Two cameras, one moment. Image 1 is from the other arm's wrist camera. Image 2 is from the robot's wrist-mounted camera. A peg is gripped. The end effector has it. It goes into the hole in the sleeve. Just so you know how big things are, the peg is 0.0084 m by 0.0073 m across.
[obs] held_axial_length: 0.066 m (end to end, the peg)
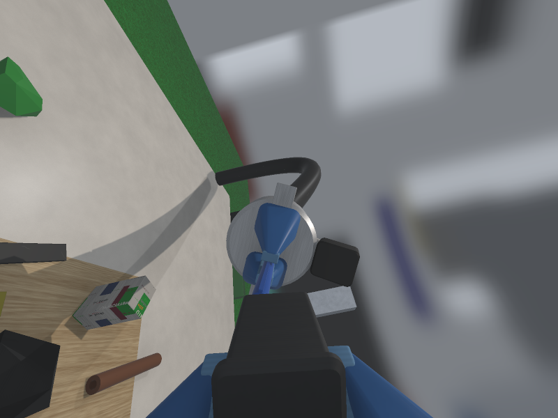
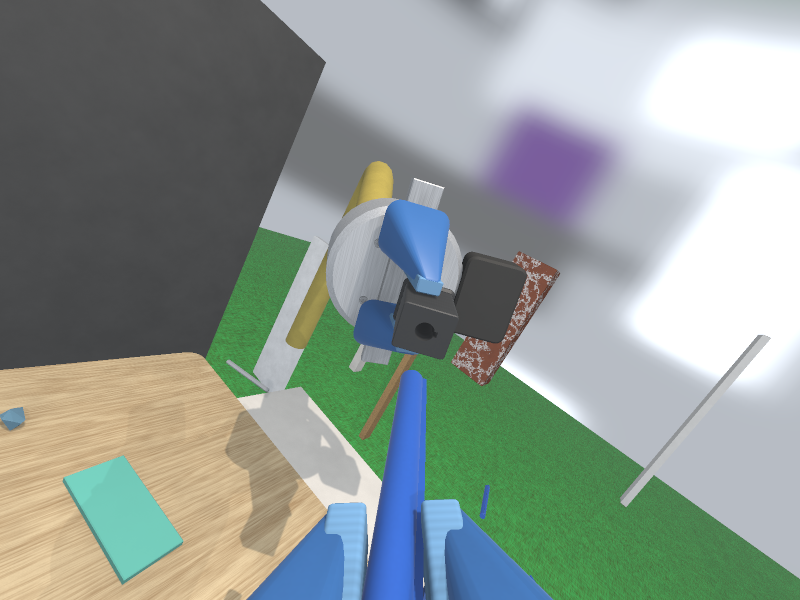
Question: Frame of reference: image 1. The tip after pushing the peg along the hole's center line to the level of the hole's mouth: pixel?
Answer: (254, 337)
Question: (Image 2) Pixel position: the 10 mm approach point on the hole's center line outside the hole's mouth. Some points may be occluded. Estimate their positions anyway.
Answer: (425, 343)
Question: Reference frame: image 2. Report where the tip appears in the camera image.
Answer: (411, 379)
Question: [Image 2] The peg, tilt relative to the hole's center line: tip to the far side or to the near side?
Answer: far side
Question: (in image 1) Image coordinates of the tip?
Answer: (258, 301)
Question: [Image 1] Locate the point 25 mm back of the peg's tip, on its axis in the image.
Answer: (264, 281)
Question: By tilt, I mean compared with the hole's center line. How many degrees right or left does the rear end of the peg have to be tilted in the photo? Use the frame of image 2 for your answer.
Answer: 2° right.
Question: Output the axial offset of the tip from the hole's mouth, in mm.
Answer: 24
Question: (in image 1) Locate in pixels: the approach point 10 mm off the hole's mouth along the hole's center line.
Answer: (276, 311)
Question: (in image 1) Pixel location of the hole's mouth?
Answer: (277, 328)
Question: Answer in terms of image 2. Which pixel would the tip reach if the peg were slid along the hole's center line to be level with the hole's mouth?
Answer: (412, 345)
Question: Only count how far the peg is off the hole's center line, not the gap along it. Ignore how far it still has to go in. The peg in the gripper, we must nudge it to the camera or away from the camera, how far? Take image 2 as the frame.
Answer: To the camera, 6 mm.
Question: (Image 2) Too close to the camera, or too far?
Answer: Too far.
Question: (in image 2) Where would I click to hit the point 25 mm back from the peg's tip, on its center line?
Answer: (406, 428)
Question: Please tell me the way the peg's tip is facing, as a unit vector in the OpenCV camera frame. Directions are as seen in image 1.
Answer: [-0.02, 0.00, -1.00]
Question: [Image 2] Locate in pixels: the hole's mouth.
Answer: (424, 331)
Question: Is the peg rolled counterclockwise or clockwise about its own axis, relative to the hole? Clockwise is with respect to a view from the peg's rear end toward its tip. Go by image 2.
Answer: counterclockwise
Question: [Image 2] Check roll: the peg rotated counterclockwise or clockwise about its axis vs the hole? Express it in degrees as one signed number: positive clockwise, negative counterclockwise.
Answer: -13
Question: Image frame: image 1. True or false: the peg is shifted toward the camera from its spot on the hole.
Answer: False
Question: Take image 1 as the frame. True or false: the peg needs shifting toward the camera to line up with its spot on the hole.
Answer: True
